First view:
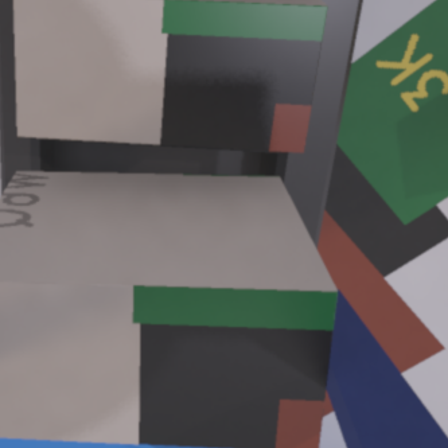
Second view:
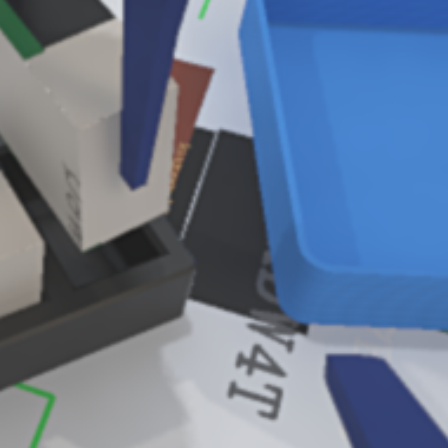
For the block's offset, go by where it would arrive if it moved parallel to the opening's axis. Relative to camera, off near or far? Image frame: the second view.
Near
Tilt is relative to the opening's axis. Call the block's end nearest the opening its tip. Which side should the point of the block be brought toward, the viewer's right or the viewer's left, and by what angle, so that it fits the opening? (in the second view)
The viewer's left, 5°
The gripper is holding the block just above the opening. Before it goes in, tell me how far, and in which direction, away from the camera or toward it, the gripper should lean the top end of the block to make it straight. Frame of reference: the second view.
3 degrees, away from the camera
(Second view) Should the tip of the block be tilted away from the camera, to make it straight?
No
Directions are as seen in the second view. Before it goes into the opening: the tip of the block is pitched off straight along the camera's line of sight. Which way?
Away from the lens
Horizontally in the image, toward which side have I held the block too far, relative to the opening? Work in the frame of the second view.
The left.
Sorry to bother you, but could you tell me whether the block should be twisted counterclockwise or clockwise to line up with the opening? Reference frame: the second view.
Clockwise
